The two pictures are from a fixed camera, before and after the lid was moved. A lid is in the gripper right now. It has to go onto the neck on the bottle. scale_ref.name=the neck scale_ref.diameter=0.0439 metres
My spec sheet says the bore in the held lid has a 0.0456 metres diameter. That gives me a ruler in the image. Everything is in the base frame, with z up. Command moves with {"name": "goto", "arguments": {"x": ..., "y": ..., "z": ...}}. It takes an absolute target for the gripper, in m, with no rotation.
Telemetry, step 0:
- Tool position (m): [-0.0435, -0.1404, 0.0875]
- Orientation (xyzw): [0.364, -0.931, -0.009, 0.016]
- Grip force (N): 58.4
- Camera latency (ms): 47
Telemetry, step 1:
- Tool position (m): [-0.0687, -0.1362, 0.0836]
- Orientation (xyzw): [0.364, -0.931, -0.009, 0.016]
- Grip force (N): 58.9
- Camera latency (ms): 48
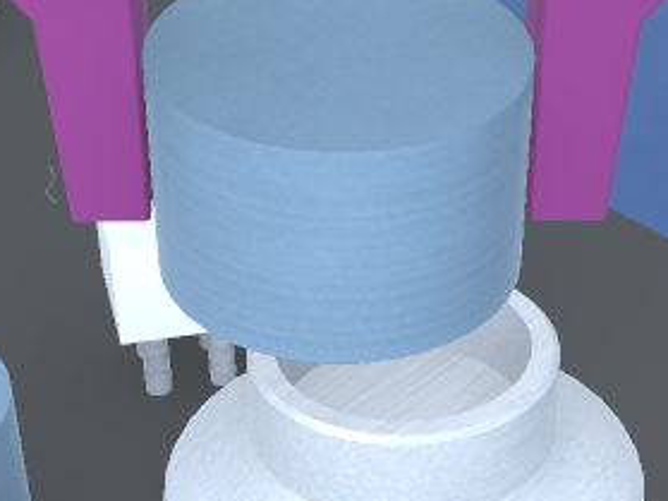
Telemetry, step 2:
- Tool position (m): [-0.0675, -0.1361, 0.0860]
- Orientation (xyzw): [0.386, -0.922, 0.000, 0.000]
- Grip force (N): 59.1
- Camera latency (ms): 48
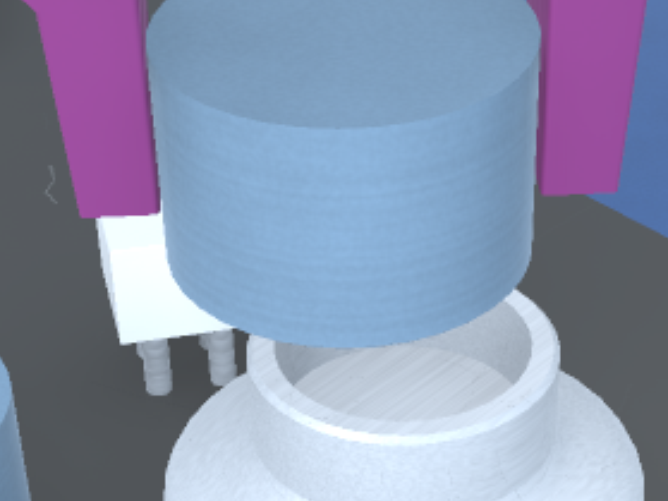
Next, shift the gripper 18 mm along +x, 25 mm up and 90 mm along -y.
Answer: {"name": "goto", "arguments": {"x": -0.0495, "y": -0.2261, "z": 0.1110}}

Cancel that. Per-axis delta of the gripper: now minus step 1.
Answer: [0.0012, 0.0001, 0.0024]

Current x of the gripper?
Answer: -0.0675

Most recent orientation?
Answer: [0.386, -0.922, 0.000, 0.000]
